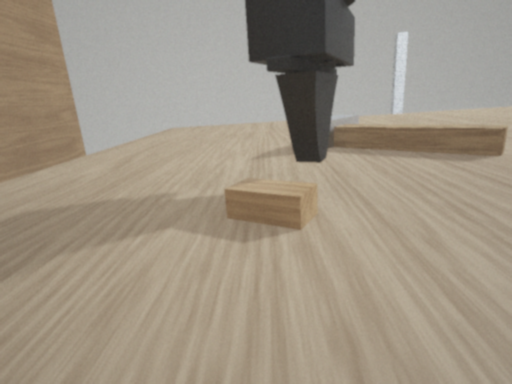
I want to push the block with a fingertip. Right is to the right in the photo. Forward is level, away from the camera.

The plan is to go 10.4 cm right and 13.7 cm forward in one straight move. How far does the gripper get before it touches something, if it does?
About 14.7 cm
